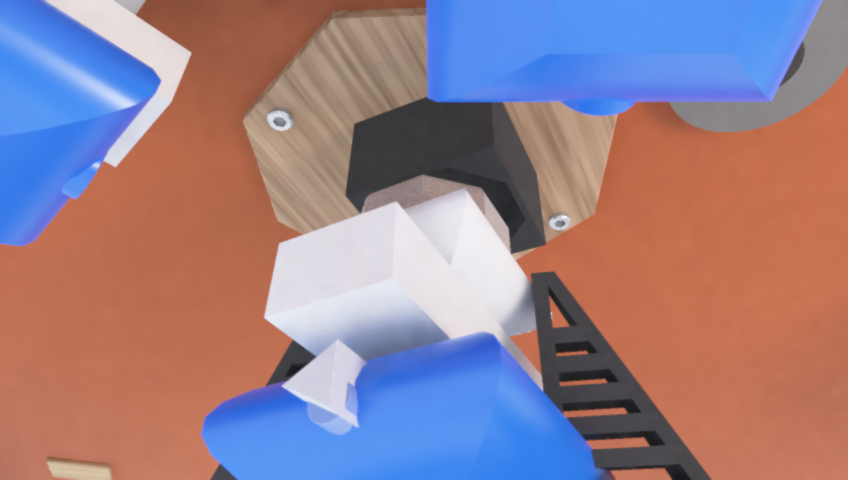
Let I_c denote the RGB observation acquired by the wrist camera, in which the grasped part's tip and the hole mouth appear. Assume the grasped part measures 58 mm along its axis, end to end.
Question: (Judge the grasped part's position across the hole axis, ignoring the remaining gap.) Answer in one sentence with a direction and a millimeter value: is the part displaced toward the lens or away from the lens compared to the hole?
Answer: It is displaced 7.1 mm toward the lens.
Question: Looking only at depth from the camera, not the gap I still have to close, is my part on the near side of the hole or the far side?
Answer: It's on the near side.
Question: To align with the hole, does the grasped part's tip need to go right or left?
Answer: Right
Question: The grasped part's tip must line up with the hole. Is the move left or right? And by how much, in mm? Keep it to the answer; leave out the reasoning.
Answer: Right, 4.1 mm
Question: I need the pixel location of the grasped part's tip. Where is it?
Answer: (430, 226)
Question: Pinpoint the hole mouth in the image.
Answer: (449, 221)
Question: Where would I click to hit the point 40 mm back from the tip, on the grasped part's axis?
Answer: (427, 420)
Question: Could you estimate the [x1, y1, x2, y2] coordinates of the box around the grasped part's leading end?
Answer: [359, 176, 500, 268]
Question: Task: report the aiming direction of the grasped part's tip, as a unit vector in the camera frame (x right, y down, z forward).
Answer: [0.02, -0.78, 0.63]
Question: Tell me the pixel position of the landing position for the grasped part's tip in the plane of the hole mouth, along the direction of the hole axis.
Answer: (430, 198)
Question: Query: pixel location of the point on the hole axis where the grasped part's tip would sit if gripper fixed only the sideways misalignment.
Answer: (450, 249)
